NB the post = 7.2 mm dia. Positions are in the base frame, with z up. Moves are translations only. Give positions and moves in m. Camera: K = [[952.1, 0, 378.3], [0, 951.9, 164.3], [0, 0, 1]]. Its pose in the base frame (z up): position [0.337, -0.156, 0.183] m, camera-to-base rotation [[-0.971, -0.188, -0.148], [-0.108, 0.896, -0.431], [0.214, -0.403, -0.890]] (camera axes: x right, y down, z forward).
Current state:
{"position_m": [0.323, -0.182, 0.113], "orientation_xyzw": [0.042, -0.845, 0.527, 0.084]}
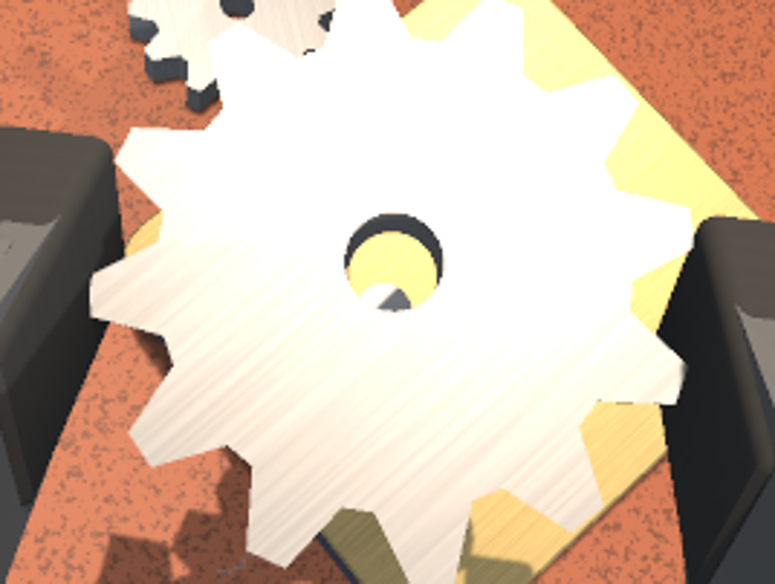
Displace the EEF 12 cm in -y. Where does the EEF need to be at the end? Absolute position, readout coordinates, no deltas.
[0.323, -0.302, 0.113]
